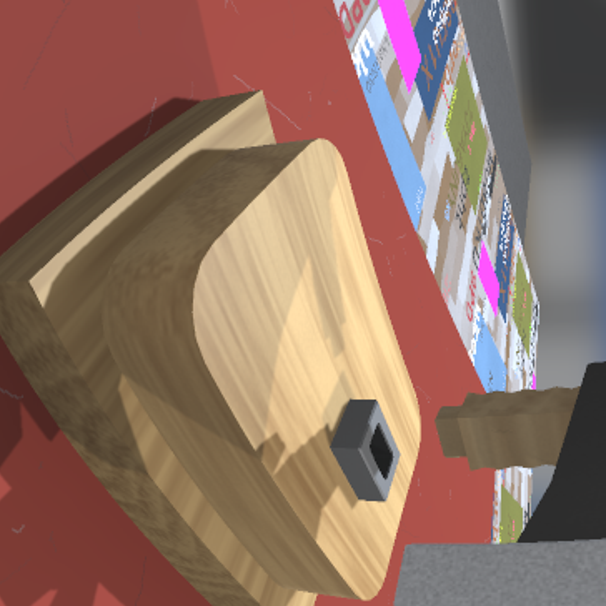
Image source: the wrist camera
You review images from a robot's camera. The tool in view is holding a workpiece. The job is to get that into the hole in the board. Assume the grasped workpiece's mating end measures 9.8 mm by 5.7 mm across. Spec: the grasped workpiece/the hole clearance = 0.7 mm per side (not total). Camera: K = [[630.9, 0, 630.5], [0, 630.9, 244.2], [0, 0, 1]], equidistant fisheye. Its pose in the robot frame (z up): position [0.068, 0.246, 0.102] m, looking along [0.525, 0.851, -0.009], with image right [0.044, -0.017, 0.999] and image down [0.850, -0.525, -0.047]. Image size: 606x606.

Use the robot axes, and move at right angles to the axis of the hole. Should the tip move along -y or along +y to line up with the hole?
-y

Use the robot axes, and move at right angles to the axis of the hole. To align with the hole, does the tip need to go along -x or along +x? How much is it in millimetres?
+x, 2.1 mm

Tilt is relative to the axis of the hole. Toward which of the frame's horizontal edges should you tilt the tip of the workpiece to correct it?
Toward the top edge

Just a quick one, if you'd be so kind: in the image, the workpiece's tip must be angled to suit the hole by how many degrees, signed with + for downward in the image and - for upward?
-3°

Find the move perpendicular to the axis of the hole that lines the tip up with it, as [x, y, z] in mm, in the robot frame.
[2.1, -4.3, 0.0]

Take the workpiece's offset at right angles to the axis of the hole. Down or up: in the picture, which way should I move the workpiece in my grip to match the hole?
down

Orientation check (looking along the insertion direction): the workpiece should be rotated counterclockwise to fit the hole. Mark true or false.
True

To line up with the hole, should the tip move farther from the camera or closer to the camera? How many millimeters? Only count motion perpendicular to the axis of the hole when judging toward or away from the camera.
Closer, 1.2 mm
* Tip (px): (442, 432)
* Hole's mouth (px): (382, 451)
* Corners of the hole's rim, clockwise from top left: (378, 422), (393, 455), (385, 480), (369, 447)
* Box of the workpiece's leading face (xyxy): [434, 406, 450, 457]
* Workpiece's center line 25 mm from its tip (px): (559, 426)
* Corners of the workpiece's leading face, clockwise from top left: (440, 406), (450, 443), (444, 457), (434, 420)
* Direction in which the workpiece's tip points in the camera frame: [-1.00, 0.09, 0.00]
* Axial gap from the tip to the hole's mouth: 13.5 mm
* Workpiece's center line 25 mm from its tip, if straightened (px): (559, 432)
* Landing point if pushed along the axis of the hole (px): (384, 430)
